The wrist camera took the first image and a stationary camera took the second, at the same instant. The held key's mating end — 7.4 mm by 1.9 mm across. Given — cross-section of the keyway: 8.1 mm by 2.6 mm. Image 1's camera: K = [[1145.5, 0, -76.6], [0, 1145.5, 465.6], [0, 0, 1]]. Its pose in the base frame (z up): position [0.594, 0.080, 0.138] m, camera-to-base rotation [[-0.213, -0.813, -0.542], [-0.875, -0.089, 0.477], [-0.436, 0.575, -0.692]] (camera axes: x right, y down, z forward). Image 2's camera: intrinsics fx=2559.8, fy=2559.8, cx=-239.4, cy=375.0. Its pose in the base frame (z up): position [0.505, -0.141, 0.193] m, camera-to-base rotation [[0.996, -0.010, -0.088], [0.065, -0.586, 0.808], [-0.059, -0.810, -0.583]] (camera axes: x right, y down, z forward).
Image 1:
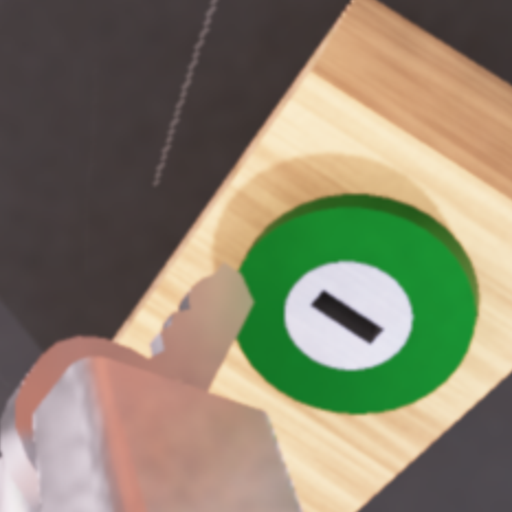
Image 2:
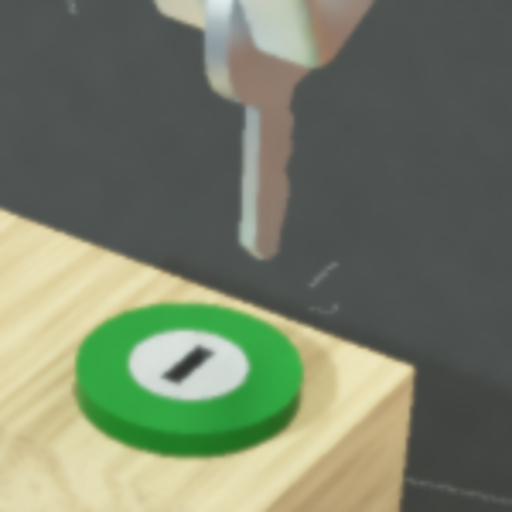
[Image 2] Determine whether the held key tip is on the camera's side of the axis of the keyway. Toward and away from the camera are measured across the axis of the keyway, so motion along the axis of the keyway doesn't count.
no
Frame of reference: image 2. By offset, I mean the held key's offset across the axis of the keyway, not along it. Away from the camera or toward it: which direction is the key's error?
Away from the camera.
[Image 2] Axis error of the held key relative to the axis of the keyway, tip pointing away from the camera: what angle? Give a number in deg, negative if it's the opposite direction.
-1
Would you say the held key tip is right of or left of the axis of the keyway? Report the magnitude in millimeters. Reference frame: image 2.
8.0 mm right
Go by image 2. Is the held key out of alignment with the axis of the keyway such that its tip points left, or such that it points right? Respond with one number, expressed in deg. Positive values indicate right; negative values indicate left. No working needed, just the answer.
1
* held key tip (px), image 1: (227, 274)
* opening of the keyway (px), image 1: (347, 317)
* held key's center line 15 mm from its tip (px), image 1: (186, 347)
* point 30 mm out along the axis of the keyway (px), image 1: (288, 473)
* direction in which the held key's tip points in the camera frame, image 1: [0.44, -0.59, 0.68]
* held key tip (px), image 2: (265, 254)
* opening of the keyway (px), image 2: (188, 365)
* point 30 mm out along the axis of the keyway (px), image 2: (198, 139)
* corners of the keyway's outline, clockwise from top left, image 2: (159, 377), (197, 344), (217, 352), (178, 385)
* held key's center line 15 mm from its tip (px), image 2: (270, 142)
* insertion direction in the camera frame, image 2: [0.06, 0.81, 0.58]
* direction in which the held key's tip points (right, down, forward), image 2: [0.08, 0.82, 0.57]
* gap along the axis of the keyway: 8.0 mm
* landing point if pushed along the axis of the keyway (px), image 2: (261, 311)
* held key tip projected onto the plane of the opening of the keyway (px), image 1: (245, 240)
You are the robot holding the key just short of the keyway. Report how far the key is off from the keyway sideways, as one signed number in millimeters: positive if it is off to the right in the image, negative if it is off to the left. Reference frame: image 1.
-13.4 mm
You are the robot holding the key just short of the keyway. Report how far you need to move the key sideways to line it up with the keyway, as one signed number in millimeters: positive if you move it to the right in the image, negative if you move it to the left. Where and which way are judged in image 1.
+13.4 mm
